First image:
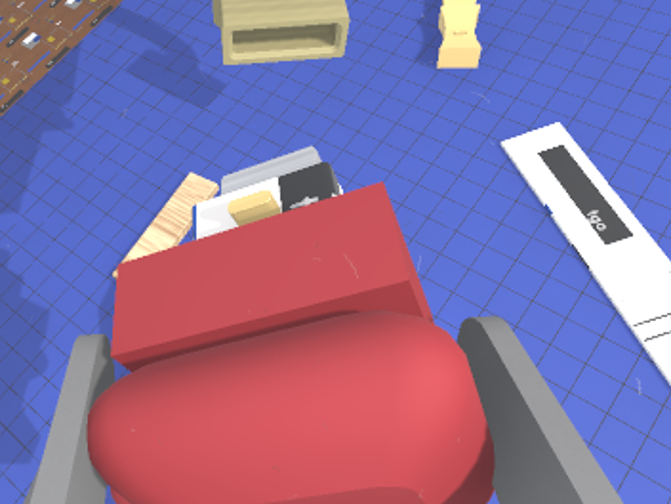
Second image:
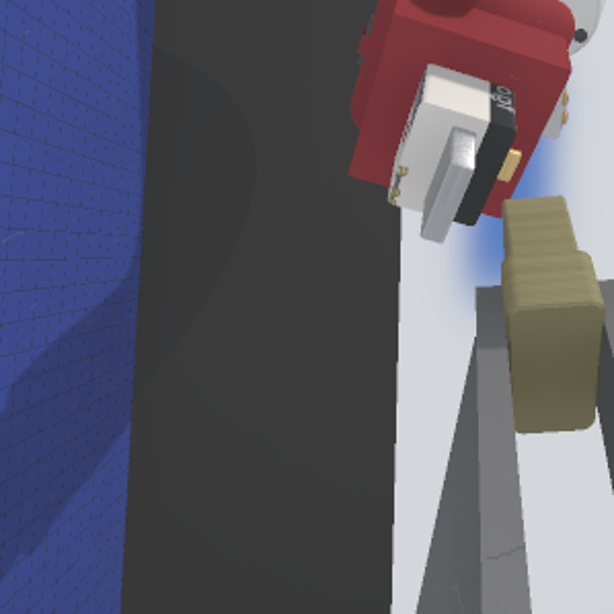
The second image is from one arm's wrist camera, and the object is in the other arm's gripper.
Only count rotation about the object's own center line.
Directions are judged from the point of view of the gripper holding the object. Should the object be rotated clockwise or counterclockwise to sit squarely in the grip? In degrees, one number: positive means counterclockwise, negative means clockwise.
-22

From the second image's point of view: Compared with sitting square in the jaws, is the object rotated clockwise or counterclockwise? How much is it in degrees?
22 deg clockwise

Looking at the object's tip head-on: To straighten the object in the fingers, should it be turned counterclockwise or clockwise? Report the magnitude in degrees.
22 deg counterclockwise

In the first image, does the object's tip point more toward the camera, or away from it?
away

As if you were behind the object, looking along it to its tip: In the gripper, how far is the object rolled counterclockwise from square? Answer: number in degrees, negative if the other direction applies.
22
